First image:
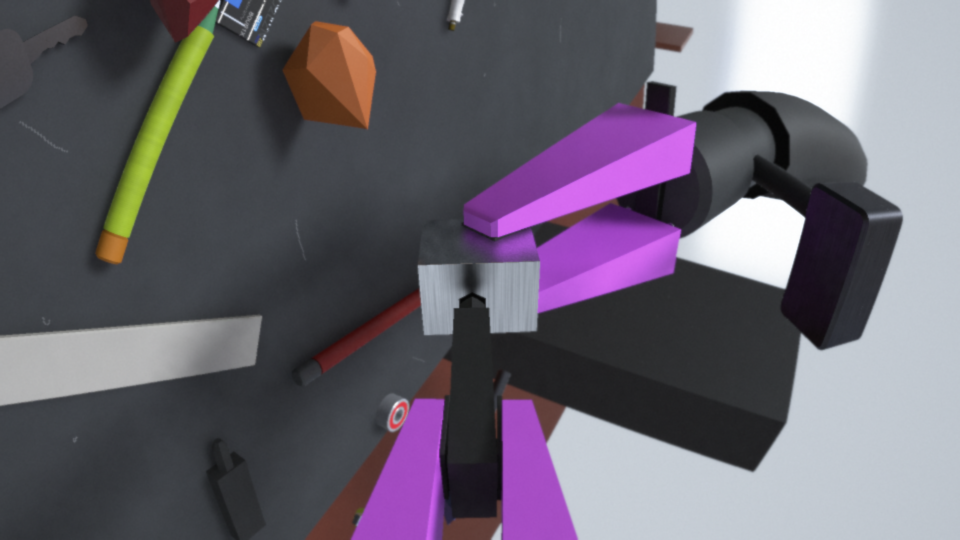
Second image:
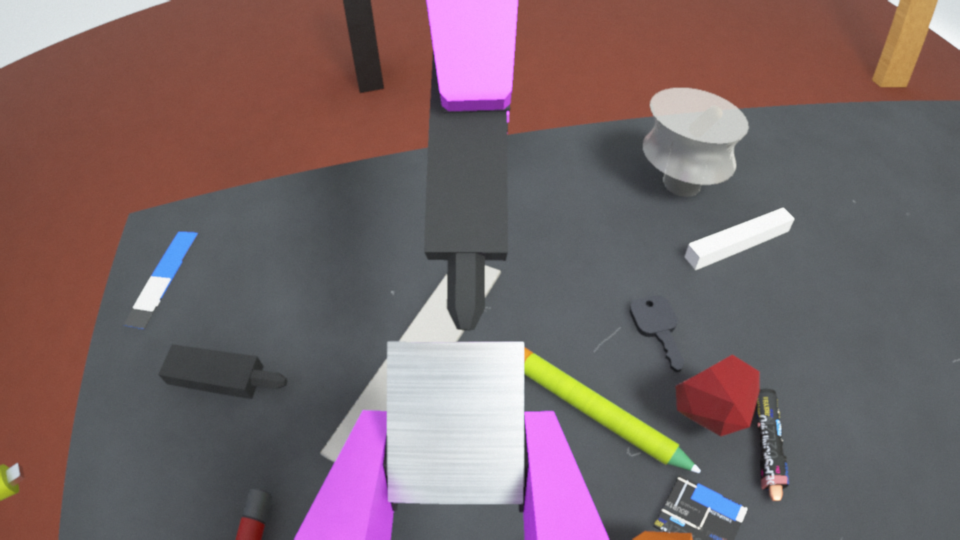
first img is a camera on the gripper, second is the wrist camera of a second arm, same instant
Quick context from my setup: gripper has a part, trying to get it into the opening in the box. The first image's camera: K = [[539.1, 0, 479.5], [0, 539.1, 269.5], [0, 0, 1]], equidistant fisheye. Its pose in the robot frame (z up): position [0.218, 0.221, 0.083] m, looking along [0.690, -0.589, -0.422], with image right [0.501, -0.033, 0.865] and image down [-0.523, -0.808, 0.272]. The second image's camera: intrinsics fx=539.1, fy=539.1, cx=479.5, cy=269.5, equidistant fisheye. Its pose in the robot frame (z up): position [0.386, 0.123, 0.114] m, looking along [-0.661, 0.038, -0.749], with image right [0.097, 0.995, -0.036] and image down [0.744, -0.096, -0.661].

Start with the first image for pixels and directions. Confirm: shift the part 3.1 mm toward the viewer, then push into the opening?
No. That move goes the wrong way. Move the part 3.1 mm away from the viewer. Then guide it straight in.

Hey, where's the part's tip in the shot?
(472,302)

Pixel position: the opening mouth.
(472,305)

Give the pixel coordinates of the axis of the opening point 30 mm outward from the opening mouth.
(475,372)

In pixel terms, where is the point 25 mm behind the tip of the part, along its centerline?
(472,357)

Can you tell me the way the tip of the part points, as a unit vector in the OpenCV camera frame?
[-0.02, -0.50, 0.87]

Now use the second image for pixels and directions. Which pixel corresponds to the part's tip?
(465,329)

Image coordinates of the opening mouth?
(451,344)

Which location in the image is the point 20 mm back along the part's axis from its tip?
(466,239)

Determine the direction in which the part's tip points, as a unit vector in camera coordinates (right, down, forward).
[-0.01, 0.98, -0.18]

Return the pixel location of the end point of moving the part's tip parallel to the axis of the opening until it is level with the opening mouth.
(465,344)

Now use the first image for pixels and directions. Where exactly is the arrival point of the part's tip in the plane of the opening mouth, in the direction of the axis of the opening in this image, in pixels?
(471,296)

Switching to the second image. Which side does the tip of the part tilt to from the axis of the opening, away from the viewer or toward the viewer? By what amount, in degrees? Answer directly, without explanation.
1 deg toward

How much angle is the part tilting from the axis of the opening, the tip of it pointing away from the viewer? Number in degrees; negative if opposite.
-1
